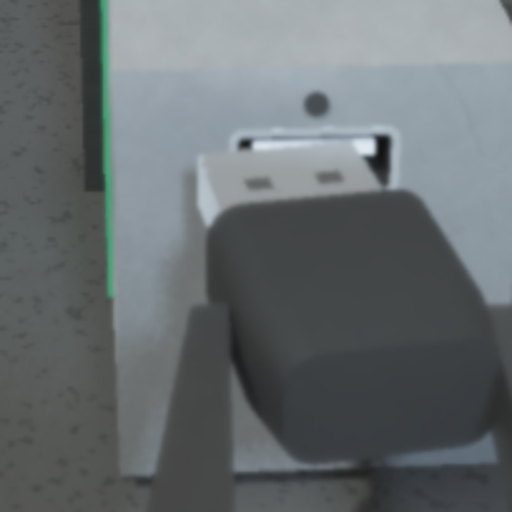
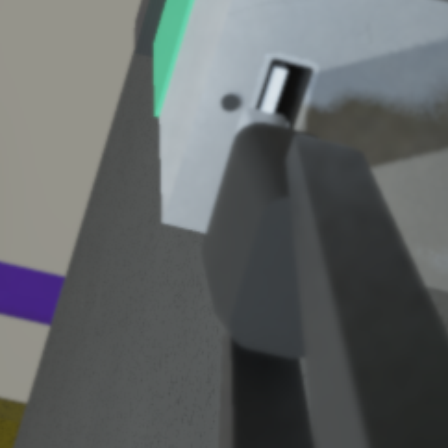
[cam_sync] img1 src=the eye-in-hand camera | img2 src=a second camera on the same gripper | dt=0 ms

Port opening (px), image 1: x=314, y=162
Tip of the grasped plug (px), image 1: x=275, y=172
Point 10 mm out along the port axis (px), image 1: x=329, y=223
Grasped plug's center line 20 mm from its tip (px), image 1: x=345, y=309
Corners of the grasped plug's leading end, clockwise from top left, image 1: x=197, y=152, x=353, y=139, x=350, y=191, x=197, y=206
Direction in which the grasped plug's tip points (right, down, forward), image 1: [-0.20, -0.42, 0.88]
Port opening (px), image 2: x=276, y=113
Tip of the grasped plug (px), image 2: x=248, y=164
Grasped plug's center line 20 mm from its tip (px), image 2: x=274, y=232
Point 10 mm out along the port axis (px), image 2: x=284, y=153
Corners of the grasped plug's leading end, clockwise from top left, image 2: x=243, y=105, x=285, y=115, x=253, y=222, x=212, y=212
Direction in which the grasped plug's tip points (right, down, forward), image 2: [-0.06, -0.25, 0.97]
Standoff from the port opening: 6 mm
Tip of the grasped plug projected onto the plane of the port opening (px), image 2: x=244, y=139
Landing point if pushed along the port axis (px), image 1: x=267, y=135
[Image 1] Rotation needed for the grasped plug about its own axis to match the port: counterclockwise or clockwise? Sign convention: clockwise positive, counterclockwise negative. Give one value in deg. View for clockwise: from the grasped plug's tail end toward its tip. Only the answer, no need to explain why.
0
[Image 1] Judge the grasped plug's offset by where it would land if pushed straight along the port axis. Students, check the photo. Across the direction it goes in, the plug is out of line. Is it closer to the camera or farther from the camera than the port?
Closer
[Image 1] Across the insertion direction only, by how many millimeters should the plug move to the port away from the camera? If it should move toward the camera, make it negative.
+3 mm
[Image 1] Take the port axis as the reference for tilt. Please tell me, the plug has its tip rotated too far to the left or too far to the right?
Too far to the left.
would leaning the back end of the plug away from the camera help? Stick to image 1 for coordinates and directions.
no
